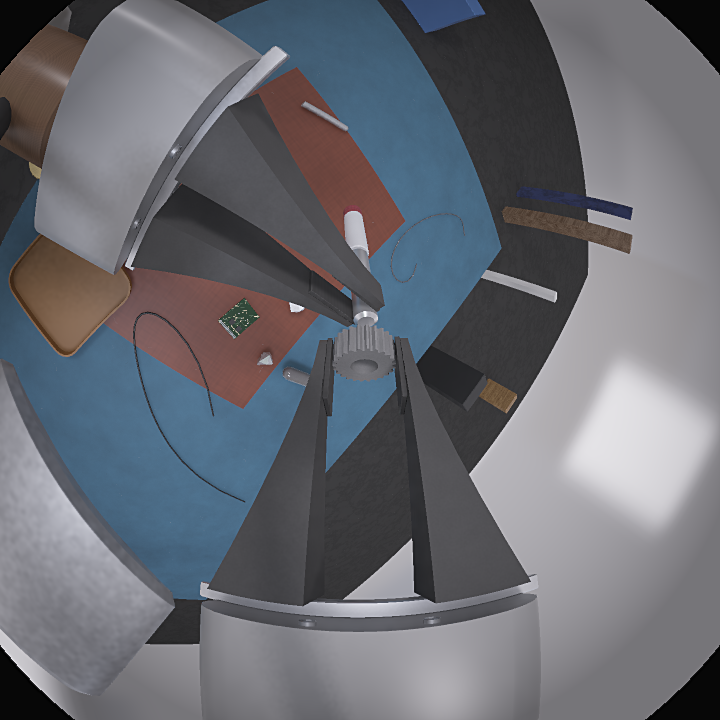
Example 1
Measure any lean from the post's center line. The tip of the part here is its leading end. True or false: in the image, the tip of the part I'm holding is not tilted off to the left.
True
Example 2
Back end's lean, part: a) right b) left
b
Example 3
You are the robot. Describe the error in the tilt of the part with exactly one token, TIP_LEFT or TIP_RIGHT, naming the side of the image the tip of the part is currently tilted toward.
TIP_RIGHT
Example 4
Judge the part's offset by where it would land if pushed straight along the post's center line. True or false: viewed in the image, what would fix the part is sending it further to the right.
True
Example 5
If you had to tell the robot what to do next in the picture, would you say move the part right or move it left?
I'd say move it right.
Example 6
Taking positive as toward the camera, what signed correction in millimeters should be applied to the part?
+2.3 mm
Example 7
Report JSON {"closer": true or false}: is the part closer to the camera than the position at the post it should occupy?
{"closer": false}
